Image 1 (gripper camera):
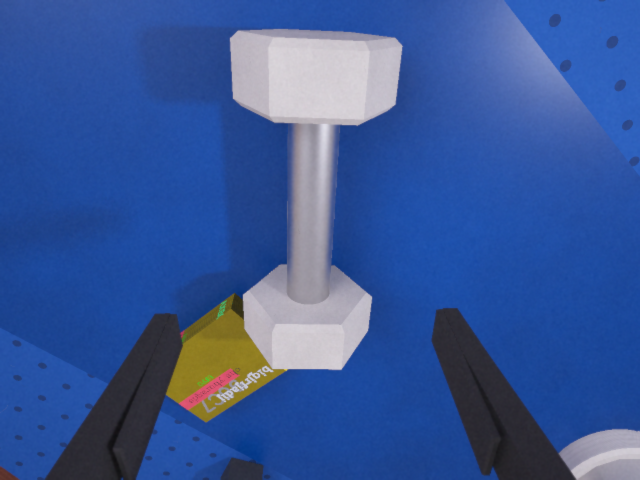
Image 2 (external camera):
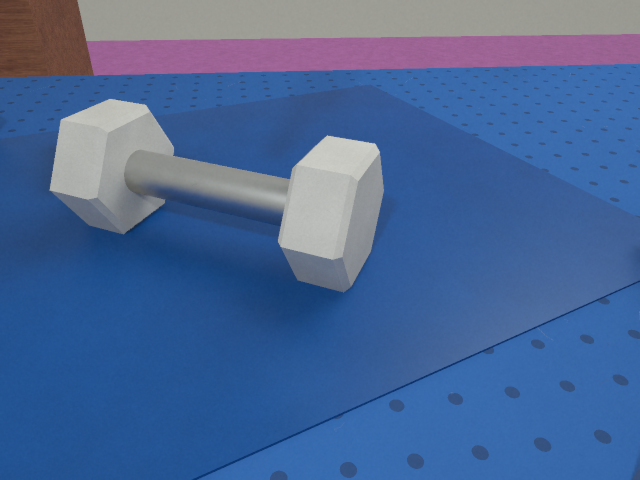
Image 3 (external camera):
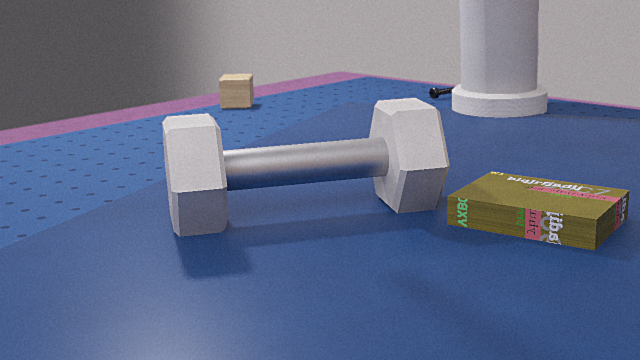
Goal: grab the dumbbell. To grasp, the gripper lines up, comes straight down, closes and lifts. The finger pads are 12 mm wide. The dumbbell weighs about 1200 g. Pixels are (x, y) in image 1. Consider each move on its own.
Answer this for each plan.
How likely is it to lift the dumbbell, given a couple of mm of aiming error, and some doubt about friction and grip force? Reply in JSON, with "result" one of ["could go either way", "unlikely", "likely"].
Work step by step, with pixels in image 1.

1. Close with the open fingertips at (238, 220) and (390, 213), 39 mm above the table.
Way in: clear.
The fingers overlap it by 4 mm from their tips.
They meet a corner or a slope.
That's too steep for friction to hold.
Answer: {"result": "unlikely"}

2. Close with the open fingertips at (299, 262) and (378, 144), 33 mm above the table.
Way in: a finger hits the dumbbell at (308, 277).
Answer: {"result": "unlikely"}
